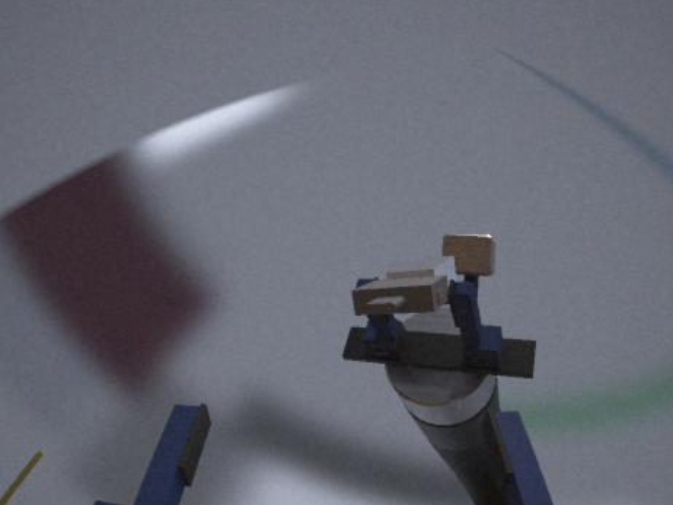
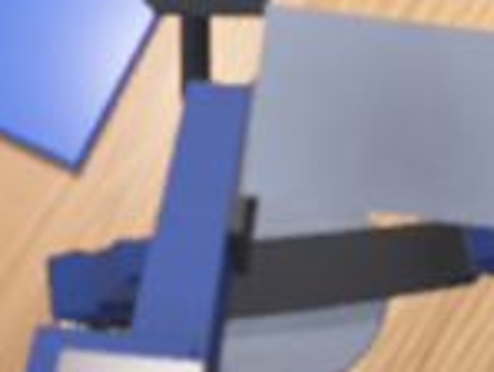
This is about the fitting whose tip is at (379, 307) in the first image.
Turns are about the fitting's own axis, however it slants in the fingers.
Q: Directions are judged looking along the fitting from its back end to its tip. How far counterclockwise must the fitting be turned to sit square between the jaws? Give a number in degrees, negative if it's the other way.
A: 6.1
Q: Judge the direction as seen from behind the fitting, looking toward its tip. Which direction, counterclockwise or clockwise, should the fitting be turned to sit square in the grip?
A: counterclockwise
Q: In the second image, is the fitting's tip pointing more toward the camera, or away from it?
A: away
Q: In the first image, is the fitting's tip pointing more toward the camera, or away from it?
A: toward
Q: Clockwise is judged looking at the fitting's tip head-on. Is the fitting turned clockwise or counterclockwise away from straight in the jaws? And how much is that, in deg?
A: counterclockwise, 6.1°
